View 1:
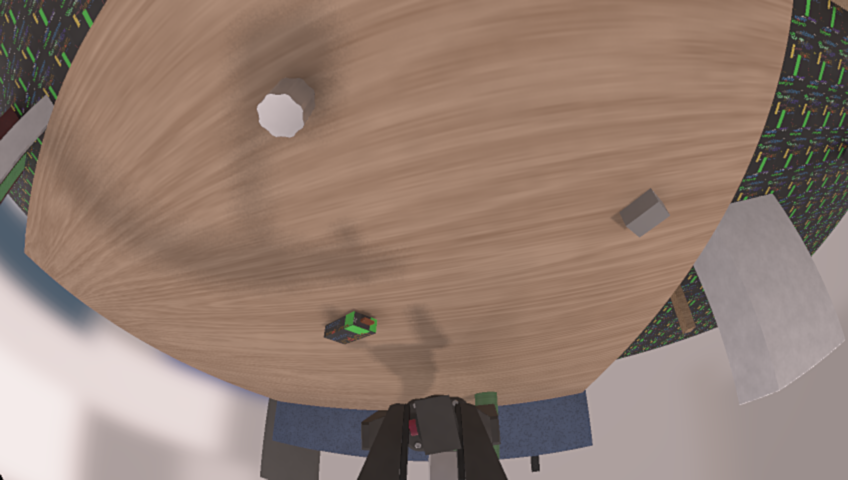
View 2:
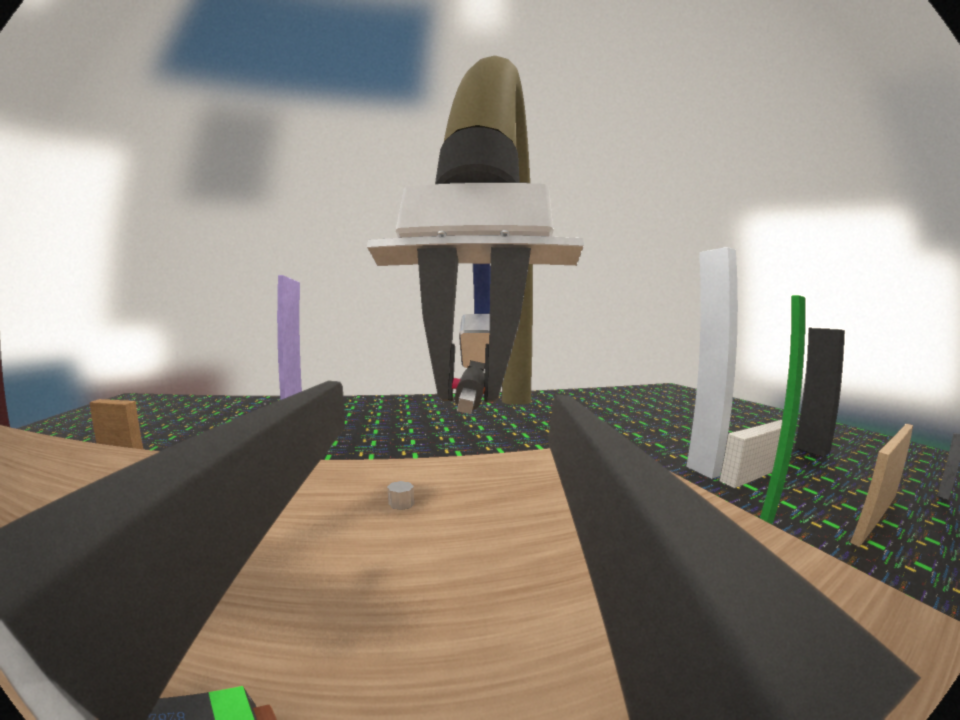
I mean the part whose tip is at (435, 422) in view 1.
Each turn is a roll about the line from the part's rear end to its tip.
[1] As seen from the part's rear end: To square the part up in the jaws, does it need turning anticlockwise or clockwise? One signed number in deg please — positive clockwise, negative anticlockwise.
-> +11
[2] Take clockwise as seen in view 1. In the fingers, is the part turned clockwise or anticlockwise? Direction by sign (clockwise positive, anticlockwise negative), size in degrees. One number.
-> -11
